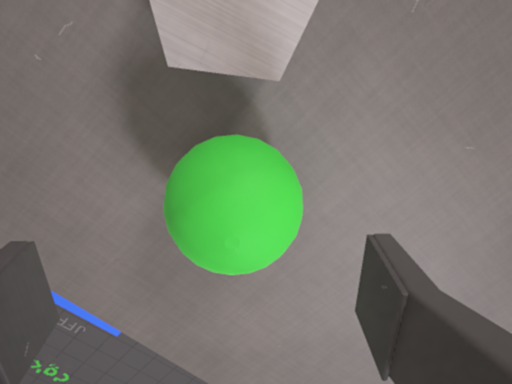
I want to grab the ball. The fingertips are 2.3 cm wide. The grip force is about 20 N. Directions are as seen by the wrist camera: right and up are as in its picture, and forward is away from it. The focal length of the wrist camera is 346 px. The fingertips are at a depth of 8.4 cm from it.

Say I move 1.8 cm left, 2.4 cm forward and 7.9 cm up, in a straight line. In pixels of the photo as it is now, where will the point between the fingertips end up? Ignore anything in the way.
[161, 6]

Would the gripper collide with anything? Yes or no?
Yes

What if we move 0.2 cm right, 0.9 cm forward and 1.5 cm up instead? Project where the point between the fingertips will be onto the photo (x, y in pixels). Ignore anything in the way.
[219, 214]

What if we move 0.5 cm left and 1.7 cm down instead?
[185, 350]

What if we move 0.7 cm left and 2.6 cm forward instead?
[194, 257]

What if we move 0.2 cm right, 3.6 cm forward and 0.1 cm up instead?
[226, 249]
